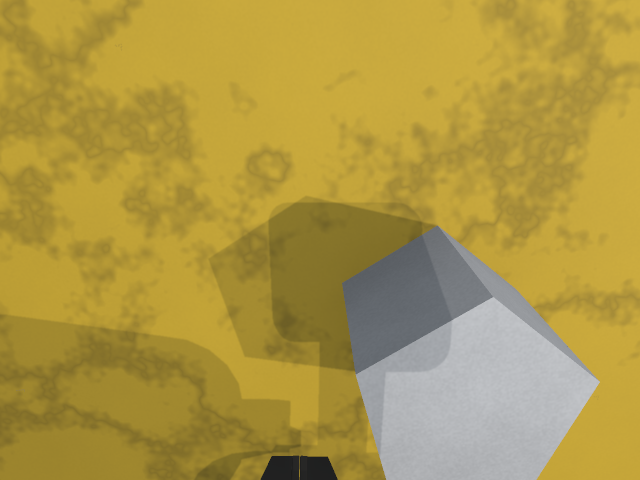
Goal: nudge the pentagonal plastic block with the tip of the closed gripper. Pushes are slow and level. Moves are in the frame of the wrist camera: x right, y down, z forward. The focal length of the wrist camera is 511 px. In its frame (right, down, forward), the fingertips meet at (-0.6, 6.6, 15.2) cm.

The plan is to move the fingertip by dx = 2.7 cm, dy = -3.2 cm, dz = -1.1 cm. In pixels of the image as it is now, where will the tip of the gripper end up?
(395, 363)

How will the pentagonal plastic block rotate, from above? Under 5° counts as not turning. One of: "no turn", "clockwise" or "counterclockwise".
no turn

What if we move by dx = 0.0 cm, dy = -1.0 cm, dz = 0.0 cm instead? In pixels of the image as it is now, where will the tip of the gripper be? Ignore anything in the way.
(299, 428)
